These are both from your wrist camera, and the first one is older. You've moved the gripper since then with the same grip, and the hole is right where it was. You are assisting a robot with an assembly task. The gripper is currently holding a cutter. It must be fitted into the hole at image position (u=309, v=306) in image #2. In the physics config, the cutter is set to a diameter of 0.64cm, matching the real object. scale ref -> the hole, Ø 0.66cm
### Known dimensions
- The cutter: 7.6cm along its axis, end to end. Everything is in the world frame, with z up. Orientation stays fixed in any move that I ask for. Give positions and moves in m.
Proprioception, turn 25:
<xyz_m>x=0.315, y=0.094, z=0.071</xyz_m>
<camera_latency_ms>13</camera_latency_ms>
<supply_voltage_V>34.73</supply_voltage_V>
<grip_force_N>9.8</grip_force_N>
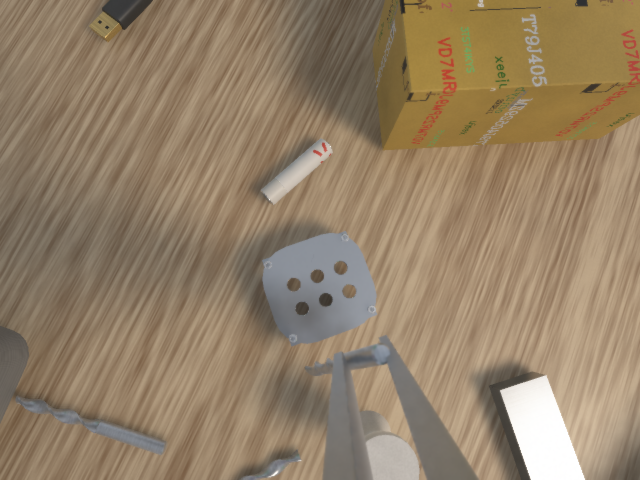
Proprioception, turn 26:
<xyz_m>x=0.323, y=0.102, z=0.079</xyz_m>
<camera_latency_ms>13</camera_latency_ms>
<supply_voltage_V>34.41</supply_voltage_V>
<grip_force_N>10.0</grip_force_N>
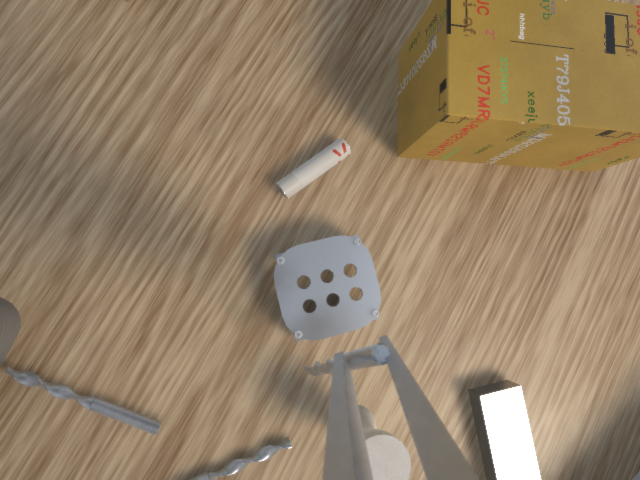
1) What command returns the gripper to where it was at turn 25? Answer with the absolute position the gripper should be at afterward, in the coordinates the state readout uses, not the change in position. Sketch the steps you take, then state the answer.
Now at x=0.323, y=0.102, z=0.079
Move by x=-0.008, y=-0.008, z=-0.008
x: 0.323 - 0.008 = 0.315
y: 0.102 - 0.008 = 0.094
z: 0.079 - 0.008 = 0.071
=> x=0.315, y=0.094, z=0.071

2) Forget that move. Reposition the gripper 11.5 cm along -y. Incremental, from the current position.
x=0.000, y=-0.115, z=0.000
